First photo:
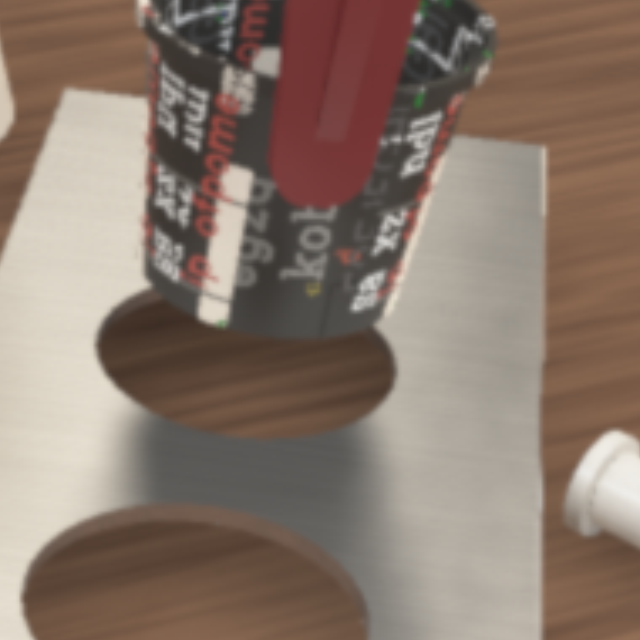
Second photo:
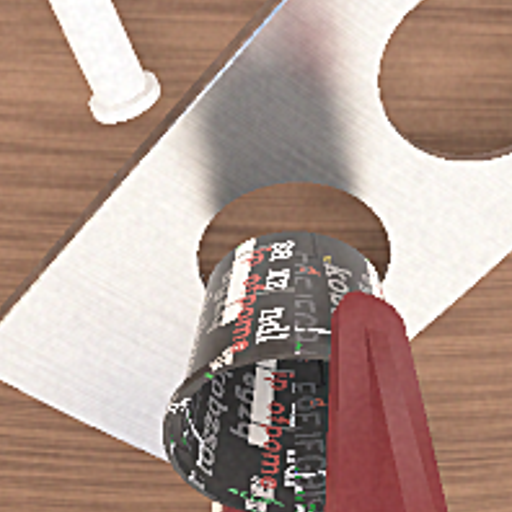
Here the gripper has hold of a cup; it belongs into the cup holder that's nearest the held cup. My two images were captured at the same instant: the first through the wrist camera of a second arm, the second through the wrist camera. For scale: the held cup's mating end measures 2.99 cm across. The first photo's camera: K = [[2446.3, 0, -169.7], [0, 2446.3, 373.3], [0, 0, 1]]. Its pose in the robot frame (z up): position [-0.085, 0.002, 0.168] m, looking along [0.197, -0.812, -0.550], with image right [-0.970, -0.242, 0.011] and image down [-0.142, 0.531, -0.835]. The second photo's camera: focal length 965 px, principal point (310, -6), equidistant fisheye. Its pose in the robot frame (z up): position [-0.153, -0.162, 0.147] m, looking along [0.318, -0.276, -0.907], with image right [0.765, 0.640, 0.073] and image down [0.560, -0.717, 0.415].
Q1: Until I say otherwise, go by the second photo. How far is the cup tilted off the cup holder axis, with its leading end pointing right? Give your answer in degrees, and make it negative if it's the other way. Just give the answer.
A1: 3

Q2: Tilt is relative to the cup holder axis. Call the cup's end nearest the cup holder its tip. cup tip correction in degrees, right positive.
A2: -3

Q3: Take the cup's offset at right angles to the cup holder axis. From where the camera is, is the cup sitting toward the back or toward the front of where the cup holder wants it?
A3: front

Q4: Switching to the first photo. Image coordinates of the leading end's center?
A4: (267, 269)

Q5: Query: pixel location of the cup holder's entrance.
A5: (245, 353)

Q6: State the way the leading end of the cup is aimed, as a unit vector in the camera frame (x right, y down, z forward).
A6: [-0.07, 0.84, 0.54]

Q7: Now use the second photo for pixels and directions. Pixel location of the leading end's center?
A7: (294, 300)

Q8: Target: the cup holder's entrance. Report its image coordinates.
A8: (294, 260)

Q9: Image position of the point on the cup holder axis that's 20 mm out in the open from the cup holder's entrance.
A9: (301, 338)

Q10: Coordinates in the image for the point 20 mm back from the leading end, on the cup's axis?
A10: (295, 384)

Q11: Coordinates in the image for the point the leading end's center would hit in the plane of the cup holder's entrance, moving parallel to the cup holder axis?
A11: (290, 255)

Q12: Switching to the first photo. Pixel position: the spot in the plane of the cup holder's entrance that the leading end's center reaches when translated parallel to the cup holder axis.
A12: (256, 357)

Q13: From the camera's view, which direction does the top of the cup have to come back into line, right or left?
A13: Left

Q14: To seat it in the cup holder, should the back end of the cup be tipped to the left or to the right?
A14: left
